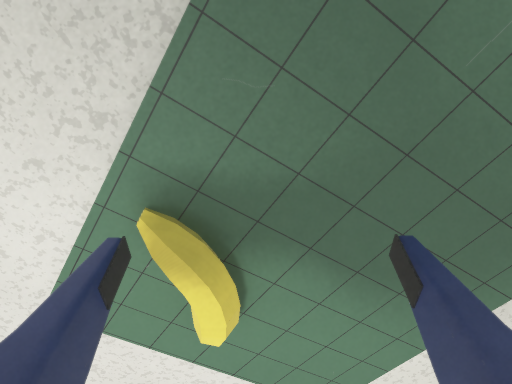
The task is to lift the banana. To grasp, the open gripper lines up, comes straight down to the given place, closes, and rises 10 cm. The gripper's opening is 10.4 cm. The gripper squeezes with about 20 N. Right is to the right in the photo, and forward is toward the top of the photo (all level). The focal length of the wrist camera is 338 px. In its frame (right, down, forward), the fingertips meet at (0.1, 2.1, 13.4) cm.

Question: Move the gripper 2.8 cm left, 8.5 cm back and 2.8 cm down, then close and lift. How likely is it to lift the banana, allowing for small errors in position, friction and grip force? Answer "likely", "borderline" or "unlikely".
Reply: borderline
